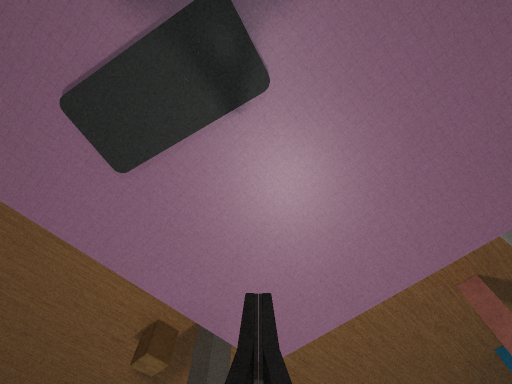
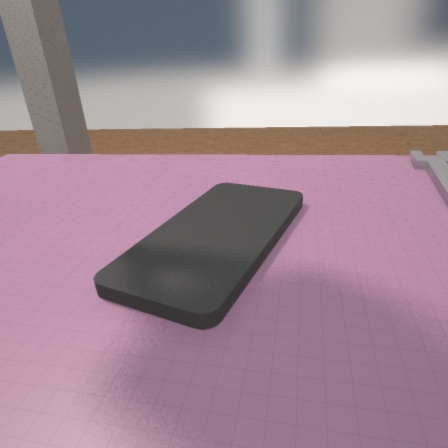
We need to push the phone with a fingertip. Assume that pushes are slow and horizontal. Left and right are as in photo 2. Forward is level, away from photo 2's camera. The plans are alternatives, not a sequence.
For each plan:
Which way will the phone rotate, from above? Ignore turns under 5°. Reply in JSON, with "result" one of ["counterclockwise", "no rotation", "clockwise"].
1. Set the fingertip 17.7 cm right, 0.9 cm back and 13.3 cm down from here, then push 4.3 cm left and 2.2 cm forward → {"result": "counterclockwise"}
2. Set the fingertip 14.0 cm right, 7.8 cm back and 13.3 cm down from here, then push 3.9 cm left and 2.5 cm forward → {"result": "clockwise"}
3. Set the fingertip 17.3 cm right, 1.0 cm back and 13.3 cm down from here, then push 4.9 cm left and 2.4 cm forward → {"result": "counterclockwise"}
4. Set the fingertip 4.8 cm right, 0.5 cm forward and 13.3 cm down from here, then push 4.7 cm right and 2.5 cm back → {"result": "no rotation"}
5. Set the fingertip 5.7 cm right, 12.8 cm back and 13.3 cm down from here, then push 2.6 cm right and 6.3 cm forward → {"result": "no rotation"}
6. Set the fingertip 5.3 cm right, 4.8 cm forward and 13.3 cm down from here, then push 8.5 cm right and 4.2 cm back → {"result": "clockwise"}
